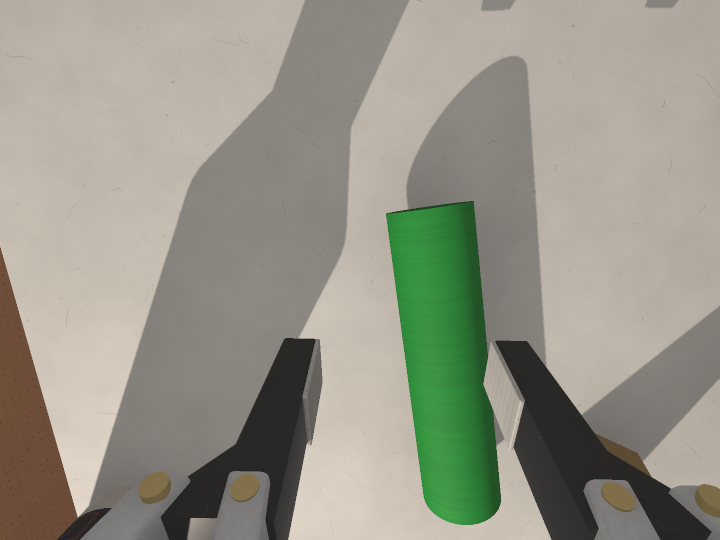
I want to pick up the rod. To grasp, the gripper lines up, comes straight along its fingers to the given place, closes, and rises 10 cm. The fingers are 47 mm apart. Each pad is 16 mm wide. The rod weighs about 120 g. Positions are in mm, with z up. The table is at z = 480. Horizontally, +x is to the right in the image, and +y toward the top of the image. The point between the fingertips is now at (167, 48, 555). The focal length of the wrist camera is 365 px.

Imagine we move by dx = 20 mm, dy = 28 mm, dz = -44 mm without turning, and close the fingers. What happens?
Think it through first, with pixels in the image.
Open fingertips: (387, 246) and (508, 246)
Their height above the table: 31 mm
Way in: clear.
The fingers overlap it by 8 mm from their tips.
They meet a corner or a slope.
That's too steep for friction to hold.
Answer: It slips out of the fingers as they lift.
